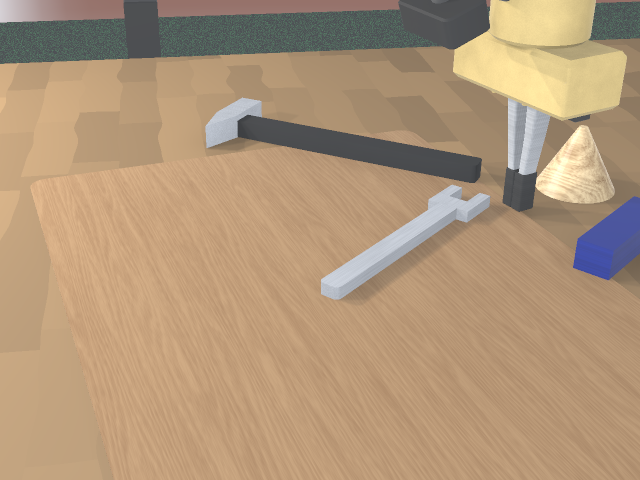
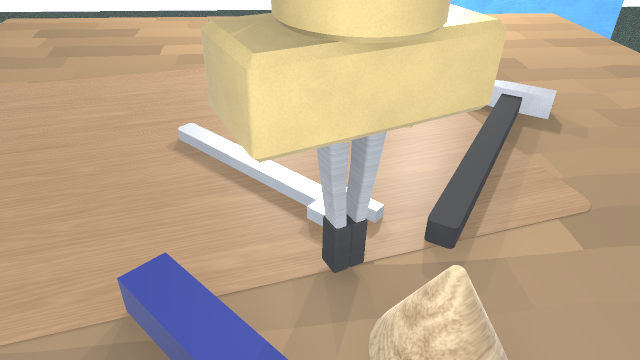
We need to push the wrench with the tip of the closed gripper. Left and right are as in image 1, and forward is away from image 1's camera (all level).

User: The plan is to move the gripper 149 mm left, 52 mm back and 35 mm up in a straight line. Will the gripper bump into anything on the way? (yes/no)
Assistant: yes
